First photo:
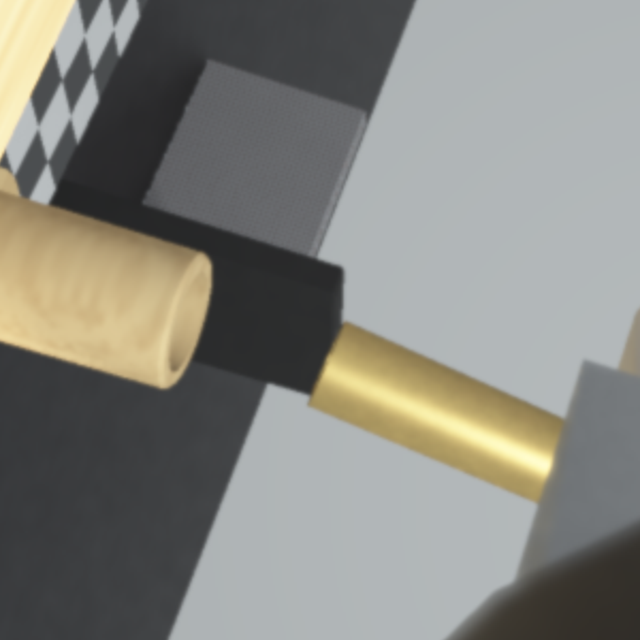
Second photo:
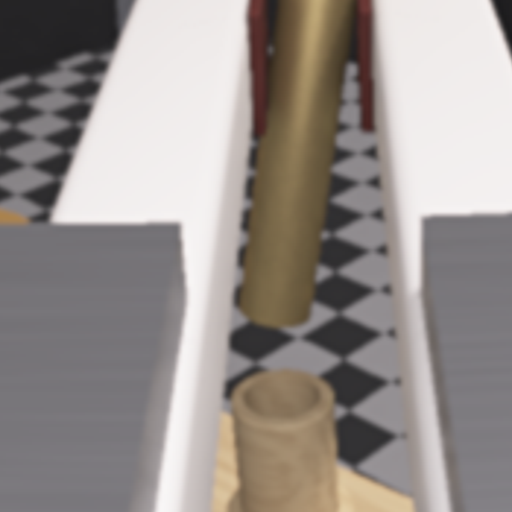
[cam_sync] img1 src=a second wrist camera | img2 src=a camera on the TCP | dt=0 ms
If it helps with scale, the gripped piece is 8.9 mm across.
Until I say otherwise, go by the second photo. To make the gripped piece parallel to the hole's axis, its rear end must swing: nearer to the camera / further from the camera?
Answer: Nearer
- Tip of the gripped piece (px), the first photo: (326, 363)
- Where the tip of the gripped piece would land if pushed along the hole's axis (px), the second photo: (280, 397)
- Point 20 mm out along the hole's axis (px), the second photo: (273, 261)
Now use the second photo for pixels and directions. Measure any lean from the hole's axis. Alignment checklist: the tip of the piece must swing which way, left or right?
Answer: right
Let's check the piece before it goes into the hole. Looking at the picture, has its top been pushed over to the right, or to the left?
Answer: Right
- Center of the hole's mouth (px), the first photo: (188, 322)
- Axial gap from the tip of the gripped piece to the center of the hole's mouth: 13.1 mm
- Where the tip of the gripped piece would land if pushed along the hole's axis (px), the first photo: (187, 321)
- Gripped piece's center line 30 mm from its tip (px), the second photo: (306, 78)
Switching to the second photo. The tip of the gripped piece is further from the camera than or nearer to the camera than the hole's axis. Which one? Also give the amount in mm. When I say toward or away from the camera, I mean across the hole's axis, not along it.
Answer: Nearer, 0.3 mm
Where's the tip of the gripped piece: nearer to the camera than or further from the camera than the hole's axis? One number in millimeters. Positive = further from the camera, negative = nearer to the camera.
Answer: -0.3
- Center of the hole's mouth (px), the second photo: (281, 396)
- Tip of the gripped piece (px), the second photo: (274, 311)
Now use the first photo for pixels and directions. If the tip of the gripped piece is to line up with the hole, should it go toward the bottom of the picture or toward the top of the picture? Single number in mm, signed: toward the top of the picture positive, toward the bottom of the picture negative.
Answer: -0.1
